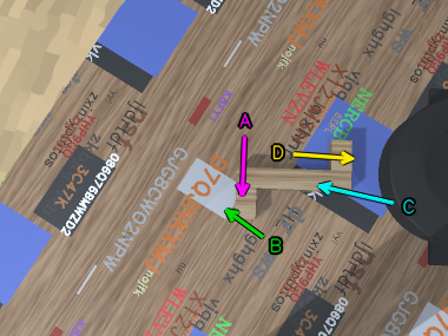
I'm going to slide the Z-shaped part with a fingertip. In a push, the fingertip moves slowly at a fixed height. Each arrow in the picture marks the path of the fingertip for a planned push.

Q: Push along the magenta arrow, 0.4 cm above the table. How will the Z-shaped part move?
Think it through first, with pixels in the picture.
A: The push goes from (244, 137) to (242, 194).
In the picture, it goes mostly down.
The center of mass is at (293, 180).
The push's line passes left of the center of mass.
Pushing down, left of the center of mass, turns it counterclockwise.
Answer: It slides, and turns counterclockwise by about 25° (seen from above).
